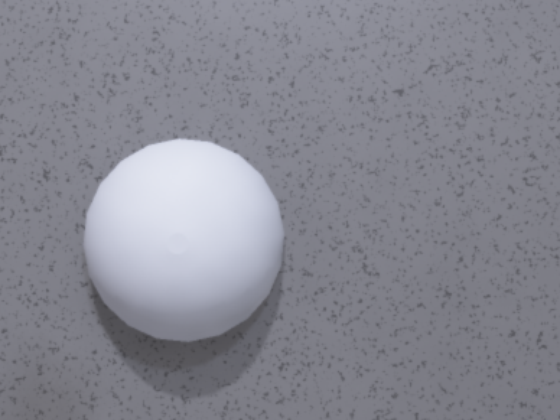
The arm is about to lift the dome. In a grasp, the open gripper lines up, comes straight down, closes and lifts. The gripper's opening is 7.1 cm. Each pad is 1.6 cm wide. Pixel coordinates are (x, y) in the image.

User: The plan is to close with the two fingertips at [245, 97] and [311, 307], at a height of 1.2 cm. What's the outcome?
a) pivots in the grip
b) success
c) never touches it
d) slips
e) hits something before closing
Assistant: d
